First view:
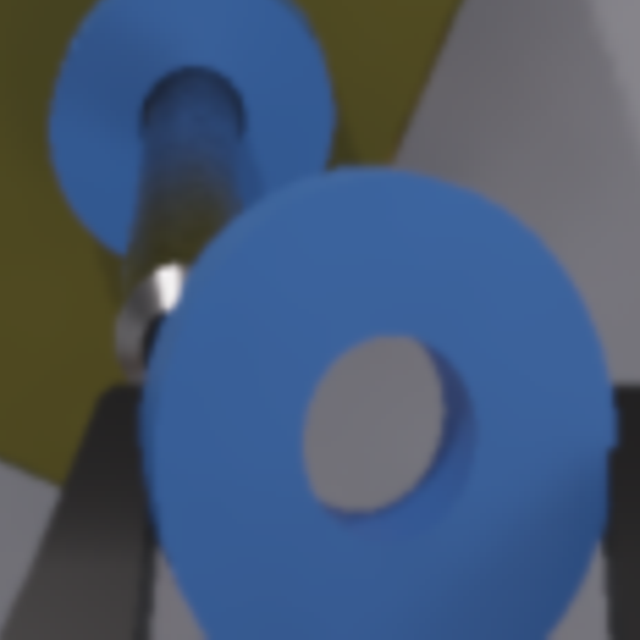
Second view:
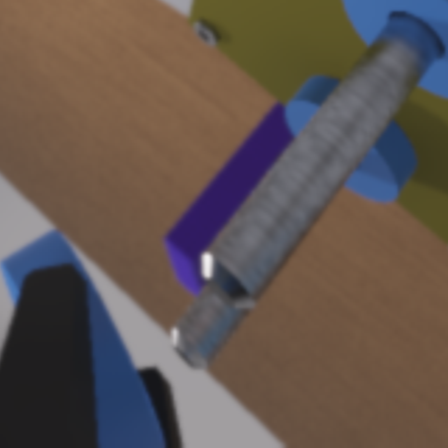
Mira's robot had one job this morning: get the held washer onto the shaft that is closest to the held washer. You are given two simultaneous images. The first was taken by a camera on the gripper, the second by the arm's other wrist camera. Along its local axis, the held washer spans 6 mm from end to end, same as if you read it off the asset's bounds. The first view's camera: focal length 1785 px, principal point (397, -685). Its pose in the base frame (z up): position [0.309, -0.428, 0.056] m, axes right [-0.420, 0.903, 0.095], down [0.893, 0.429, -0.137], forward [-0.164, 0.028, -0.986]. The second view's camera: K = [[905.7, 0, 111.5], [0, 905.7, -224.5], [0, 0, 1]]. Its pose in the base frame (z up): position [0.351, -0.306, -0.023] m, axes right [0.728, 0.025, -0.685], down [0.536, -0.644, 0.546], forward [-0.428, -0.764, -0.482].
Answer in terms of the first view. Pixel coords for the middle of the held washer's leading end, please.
(362, 412)
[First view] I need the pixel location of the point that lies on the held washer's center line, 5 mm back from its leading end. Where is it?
(386, 432)
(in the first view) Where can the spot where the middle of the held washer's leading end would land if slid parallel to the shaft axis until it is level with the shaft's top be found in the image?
(345, 308)
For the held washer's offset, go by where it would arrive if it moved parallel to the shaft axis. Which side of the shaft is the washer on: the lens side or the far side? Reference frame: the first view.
the lens side
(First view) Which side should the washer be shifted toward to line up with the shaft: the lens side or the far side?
the far side
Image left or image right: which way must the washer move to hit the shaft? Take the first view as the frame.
Image left
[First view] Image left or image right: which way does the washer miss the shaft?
Image right
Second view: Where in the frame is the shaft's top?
(219, 291)
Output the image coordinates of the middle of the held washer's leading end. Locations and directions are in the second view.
(106, 337)
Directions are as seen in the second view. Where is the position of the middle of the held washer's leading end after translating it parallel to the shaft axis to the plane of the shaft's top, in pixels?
(187, 236)
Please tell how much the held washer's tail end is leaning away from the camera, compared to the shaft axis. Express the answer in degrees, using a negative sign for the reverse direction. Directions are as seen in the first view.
-13.8
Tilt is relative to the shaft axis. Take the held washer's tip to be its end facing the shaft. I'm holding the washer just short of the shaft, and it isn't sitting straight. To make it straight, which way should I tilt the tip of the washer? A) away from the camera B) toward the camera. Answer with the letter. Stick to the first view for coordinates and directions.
B
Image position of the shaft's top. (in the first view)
(179, 346)
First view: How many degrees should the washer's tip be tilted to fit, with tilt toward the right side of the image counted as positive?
8.9°
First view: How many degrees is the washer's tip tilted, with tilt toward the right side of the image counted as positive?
-8.9°
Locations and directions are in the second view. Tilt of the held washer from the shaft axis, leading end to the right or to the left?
right
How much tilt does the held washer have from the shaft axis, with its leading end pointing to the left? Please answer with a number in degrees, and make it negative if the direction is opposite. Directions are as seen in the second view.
-16.4
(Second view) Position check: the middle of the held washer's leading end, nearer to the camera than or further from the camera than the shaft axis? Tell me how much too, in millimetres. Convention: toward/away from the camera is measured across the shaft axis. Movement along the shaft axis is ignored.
7.1 mm nearer
